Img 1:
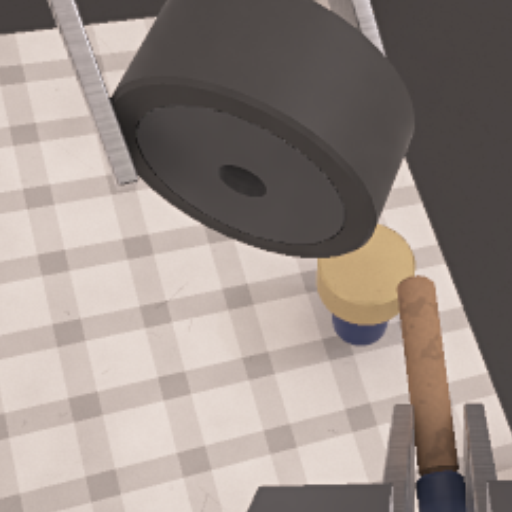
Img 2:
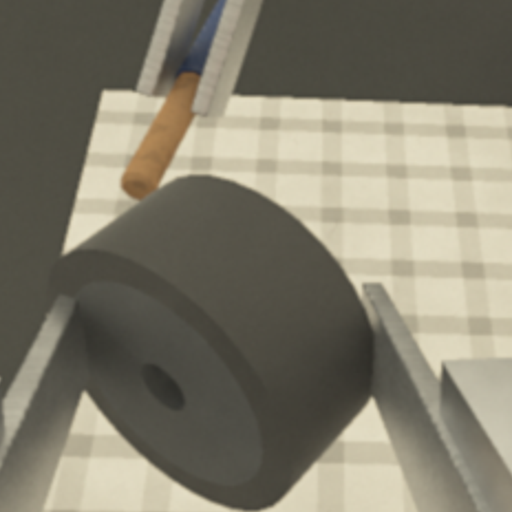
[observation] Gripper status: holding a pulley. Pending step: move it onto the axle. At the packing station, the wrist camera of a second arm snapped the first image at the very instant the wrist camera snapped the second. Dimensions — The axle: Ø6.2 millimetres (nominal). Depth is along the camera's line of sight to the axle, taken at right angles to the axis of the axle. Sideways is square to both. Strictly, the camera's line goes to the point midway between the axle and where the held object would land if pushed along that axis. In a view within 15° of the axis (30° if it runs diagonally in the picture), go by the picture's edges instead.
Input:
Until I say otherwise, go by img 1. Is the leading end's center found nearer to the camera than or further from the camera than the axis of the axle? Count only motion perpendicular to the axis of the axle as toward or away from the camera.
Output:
Nearer

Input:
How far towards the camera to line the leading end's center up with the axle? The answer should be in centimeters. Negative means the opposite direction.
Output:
-0.13

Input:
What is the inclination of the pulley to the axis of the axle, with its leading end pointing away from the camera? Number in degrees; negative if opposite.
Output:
-2

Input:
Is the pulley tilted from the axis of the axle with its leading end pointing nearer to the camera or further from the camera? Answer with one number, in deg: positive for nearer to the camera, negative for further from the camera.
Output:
2

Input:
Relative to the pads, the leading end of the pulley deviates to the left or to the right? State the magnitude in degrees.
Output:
41° left
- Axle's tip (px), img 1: (415, 281)
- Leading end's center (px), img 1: (242, 181)
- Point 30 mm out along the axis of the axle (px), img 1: (395, 123)
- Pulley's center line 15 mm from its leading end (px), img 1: (276, 110)
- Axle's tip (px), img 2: (135, 189)
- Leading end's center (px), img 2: (258, 302)
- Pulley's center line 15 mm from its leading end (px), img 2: (191, 362)
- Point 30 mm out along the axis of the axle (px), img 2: (65, 317)
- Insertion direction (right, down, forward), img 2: [0.19, -0.67, 0.71]
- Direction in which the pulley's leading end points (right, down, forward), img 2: [0.58, -0.54, 0.61]
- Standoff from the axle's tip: 1.94 cm
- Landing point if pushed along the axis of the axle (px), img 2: (287, 220)
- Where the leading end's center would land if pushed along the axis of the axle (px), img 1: (249, 289)

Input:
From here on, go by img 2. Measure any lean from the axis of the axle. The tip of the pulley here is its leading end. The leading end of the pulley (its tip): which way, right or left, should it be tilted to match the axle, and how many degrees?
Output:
Left, 23°

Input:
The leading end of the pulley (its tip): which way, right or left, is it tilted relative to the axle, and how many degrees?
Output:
Right, 23°
